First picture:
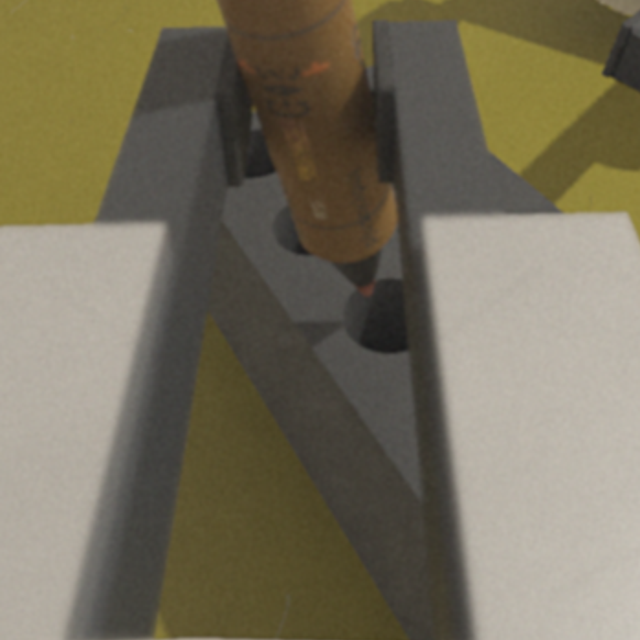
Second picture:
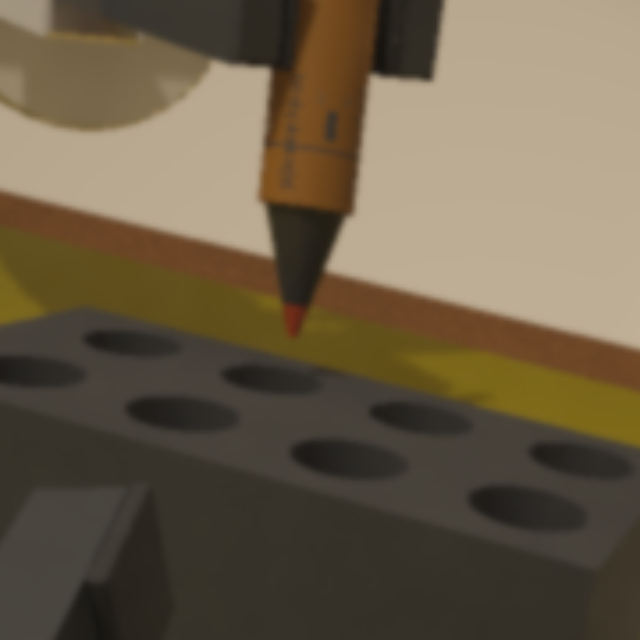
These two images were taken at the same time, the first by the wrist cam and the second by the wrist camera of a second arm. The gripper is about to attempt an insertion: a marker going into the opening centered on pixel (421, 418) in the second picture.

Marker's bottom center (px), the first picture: [367, 292]
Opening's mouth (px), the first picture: [315, 224]
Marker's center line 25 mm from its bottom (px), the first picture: [345, 215]
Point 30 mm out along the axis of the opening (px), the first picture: [303, 119]
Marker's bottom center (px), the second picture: [292, 337]
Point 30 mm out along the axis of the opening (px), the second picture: [445, 253]
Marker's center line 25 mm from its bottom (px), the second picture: [306, 201]
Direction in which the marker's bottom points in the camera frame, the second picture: [-0.13, 0.97, 0.20]
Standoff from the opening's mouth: 7.9 mm
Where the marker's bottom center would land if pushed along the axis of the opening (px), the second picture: [288, 377]
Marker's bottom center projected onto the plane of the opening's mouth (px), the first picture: [369, 319]
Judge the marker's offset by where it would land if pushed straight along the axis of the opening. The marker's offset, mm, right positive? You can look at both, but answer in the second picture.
-25.5 mm
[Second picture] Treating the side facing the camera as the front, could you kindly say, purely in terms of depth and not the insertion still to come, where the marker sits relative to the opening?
Behind it
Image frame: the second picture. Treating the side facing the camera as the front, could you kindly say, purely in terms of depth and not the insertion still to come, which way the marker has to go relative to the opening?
Toward the front
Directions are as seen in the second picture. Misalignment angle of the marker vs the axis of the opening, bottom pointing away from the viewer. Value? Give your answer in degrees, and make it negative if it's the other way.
-11
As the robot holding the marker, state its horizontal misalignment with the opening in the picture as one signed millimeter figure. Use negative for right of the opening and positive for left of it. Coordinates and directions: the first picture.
-9.5 mm
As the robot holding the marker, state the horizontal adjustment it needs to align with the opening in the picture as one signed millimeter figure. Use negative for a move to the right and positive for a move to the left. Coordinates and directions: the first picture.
+9.5 mm
